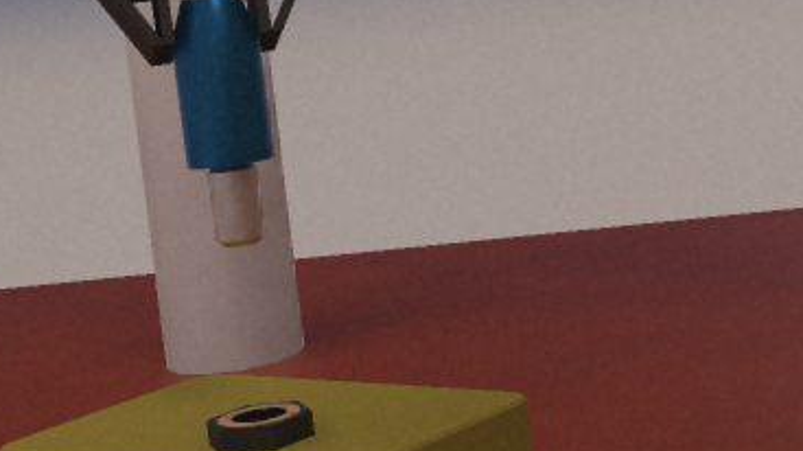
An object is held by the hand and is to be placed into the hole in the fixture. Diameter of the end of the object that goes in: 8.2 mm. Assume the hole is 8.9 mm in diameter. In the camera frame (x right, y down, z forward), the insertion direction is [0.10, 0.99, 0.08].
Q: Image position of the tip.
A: (242, 244)
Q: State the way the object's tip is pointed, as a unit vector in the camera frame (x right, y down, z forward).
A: [0.11, 0.99, 0.06]
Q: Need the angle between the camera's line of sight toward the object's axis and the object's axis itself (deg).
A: 82
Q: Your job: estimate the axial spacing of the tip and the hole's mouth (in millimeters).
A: 26
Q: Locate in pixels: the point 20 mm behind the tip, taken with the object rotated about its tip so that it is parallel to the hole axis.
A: (227, 126)
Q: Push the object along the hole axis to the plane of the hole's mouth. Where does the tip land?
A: (260, 393)
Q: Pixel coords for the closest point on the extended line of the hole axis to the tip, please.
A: (240, 260)
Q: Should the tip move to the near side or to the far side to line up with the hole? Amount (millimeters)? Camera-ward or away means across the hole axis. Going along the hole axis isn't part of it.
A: 16 mm to the near side
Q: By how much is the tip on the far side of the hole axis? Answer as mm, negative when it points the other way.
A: 16
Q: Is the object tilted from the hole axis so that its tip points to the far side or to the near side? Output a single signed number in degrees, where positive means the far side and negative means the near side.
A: -1
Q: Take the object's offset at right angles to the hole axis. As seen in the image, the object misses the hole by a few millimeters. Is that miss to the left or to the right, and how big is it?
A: To the right, 1 mm
